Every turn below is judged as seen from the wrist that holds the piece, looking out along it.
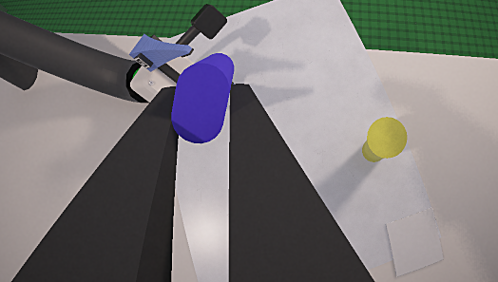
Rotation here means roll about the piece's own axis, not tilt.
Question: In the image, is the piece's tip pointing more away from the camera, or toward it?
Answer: away

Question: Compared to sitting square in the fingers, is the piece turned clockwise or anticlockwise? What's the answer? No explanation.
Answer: clockwise
